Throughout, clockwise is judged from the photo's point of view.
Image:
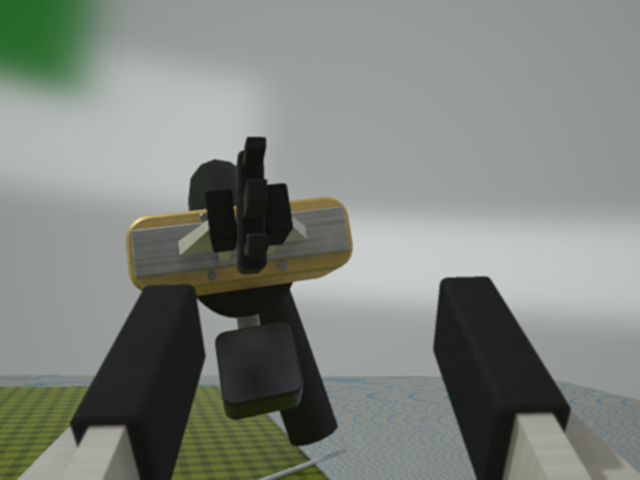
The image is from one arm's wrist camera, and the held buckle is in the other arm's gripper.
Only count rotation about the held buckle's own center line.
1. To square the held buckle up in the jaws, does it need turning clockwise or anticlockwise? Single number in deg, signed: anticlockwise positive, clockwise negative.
6
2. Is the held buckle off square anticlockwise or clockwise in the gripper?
Clockwise
